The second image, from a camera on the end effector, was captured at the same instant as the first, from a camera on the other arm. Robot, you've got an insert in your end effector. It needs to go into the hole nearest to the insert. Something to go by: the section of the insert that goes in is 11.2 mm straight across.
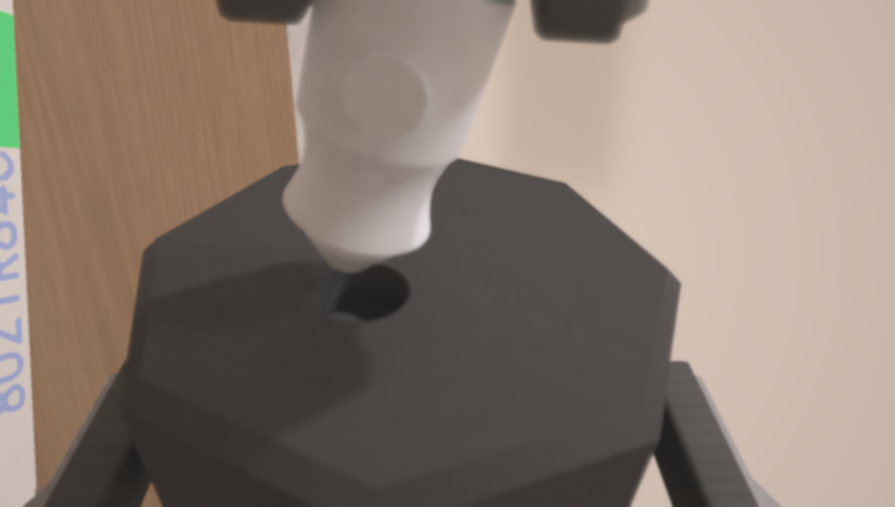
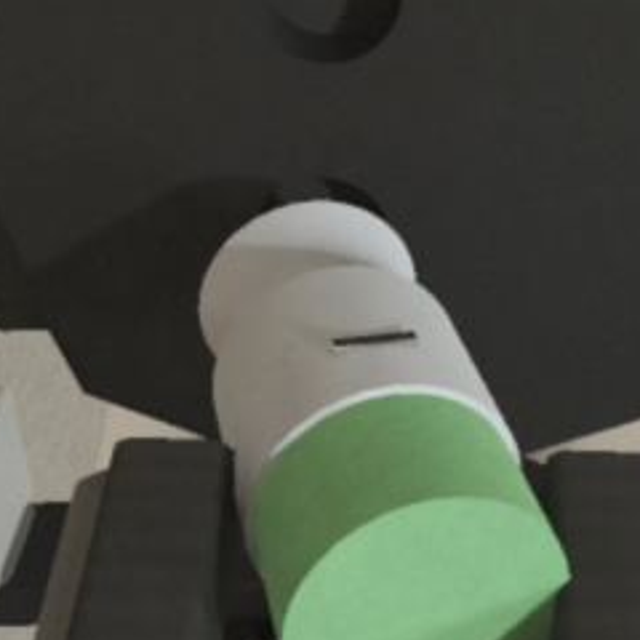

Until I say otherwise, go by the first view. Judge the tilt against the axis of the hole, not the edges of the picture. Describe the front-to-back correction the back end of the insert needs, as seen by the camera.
Leaning away from the camera

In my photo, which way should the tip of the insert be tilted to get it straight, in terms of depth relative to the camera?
Toward the camera

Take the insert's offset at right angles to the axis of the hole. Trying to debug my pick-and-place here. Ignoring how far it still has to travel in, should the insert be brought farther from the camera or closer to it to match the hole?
Closer

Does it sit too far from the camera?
Yes.

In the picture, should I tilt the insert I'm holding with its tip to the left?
No

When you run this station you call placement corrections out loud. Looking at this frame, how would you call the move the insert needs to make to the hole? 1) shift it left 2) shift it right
2

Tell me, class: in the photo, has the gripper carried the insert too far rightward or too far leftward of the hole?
It has carried it too far leftward.

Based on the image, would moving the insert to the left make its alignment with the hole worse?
Yes
